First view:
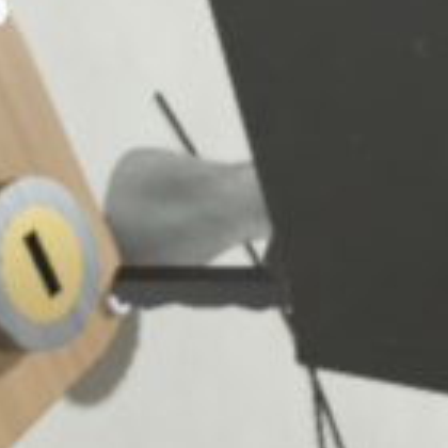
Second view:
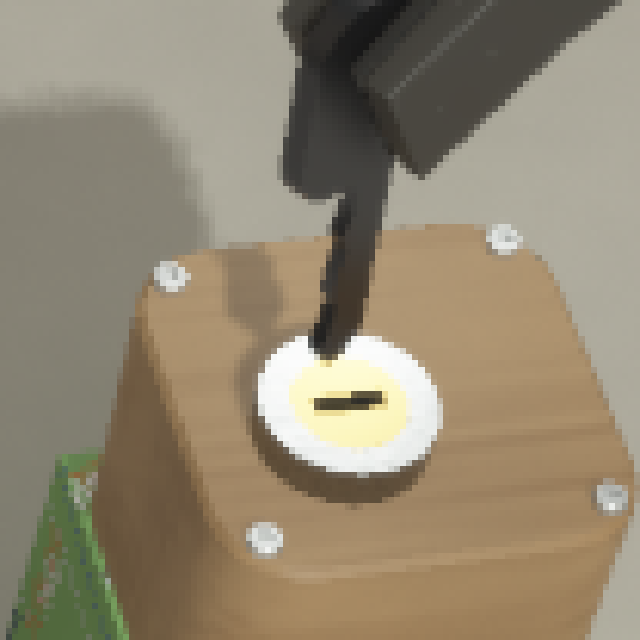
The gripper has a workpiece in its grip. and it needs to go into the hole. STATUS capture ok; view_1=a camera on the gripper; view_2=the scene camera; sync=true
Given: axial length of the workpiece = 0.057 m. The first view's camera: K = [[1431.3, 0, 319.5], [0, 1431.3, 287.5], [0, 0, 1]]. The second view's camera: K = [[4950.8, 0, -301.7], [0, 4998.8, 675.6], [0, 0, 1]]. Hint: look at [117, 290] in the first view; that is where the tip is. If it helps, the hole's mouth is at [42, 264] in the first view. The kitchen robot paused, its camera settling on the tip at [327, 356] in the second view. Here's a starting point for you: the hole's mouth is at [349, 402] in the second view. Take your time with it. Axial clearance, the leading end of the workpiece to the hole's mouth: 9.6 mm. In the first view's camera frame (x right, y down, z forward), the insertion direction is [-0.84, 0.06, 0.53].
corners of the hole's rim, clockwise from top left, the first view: [21, 238], [34, 227], [62, 289], [50, 300]
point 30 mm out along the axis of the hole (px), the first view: [236, 246]
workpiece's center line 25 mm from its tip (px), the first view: [275, 292]
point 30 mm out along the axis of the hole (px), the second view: [398, 231]
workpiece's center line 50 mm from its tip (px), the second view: [389, 24]
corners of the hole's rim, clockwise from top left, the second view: [310, 398], [382, 389], [388, 406], [316, 415]
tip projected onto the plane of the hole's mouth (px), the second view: [312, 410]
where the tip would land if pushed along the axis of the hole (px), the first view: [59, 294]
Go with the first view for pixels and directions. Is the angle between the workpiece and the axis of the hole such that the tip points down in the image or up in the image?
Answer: up
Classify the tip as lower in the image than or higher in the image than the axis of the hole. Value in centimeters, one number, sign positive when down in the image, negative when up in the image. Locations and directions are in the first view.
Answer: 0.4
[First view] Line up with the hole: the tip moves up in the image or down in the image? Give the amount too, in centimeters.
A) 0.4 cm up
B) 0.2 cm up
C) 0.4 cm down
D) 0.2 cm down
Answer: A
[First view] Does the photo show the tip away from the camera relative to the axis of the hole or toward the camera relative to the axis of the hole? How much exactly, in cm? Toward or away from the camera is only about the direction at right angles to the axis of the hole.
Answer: away, 0.3 cm
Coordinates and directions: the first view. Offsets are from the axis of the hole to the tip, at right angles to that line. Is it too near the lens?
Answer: No
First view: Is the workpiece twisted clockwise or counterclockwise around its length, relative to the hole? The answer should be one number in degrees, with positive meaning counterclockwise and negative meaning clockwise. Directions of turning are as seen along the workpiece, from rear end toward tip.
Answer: 29.9
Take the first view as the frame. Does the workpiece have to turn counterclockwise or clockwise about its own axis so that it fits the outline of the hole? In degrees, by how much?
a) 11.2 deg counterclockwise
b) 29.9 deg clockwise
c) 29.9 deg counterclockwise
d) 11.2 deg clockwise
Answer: b
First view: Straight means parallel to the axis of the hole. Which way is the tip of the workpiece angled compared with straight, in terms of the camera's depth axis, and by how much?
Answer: Away from the camera, 4.7°
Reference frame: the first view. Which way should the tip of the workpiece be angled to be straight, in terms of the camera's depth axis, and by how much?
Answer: Toward the camera, 4.7°
